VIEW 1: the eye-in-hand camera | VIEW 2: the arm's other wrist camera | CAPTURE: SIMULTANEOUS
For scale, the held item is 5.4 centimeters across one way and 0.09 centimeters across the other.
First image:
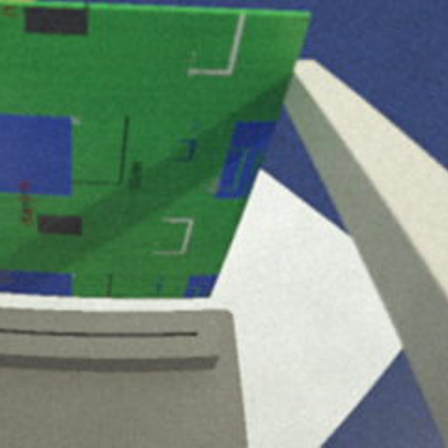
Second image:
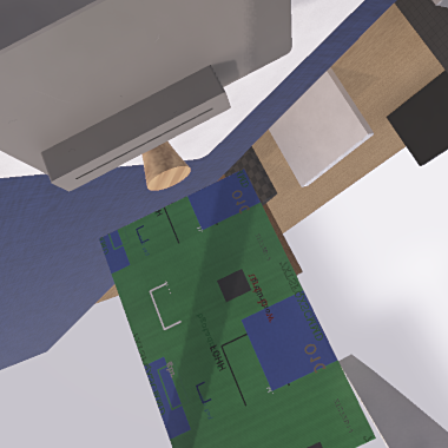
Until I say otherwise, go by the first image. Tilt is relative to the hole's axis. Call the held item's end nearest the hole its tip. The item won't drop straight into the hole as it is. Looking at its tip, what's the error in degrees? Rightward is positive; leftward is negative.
-2°
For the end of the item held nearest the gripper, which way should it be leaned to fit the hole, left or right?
left
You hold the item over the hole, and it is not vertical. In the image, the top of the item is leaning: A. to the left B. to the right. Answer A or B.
B
